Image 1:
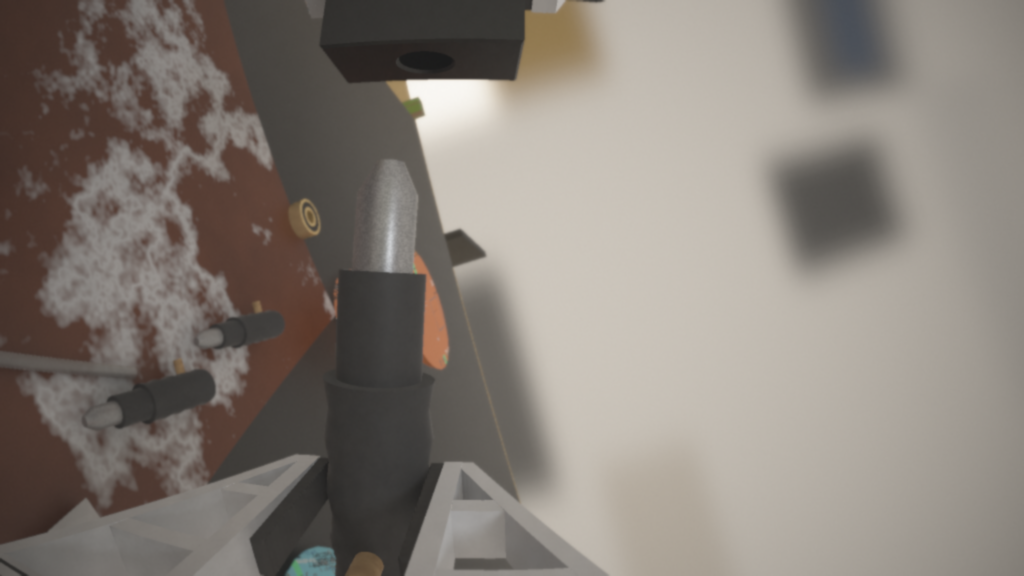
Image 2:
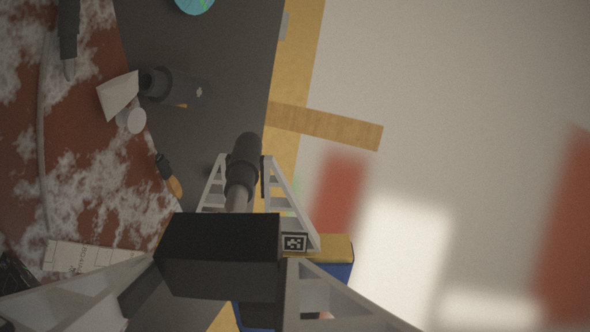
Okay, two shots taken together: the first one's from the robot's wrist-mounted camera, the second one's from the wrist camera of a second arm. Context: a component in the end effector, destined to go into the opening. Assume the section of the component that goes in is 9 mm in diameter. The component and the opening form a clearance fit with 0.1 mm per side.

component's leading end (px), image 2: (233, 215)
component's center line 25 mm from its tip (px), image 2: (240, 182)
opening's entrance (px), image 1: (425, 63)
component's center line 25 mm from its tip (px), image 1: (379, 332)
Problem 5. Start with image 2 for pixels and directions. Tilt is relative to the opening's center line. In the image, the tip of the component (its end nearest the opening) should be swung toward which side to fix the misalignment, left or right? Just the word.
left
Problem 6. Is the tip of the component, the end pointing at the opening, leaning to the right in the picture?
Yes
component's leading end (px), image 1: (390, 162)
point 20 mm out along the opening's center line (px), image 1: (420, 175)
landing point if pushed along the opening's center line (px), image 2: (224, 252)
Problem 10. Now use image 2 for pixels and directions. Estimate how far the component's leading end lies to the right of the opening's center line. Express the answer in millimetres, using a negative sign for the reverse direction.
-0.4
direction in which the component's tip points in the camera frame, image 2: [0.06, 0.46, -0.89]
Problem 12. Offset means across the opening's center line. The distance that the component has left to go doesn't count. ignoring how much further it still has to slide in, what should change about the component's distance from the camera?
make it closer
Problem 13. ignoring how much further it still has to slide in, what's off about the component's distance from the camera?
it's too far
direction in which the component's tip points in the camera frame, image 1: [0.06, -1.00, -0.03]
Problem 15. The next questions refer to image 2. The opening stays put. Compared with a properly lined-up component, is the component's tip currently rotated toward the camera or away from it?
The tip is rotated 3° toward the camera.
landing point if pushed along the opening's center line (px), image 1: (397, 43)
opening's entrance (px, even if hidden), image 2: (230, 234)
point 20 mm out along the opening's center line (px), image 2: (239, 196)
